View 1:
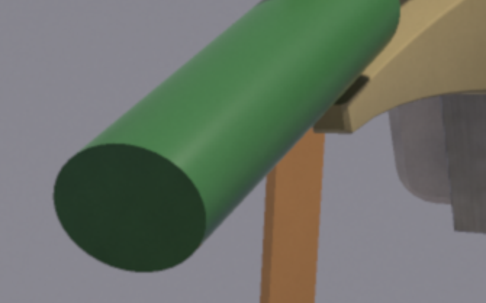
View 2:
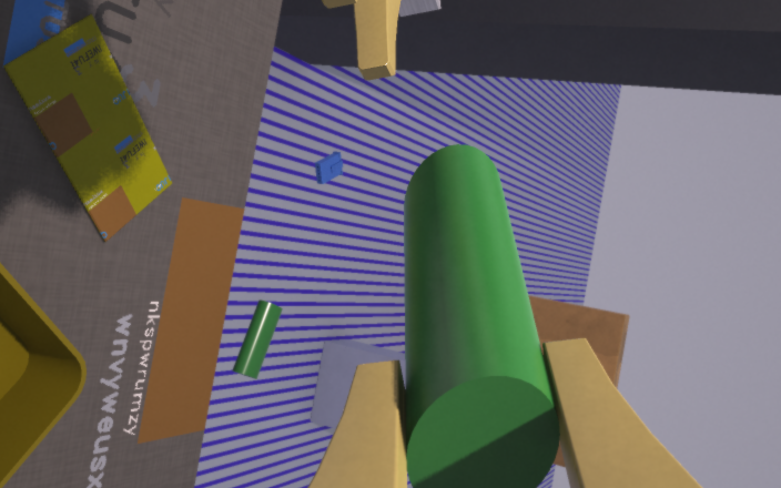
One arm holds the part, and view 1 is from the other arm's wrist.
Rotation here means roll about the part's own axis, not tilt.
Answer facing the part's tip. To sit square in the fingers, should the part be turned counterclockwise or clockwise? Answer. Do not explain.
Clockwise

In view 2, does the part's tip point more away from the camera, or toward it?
Away
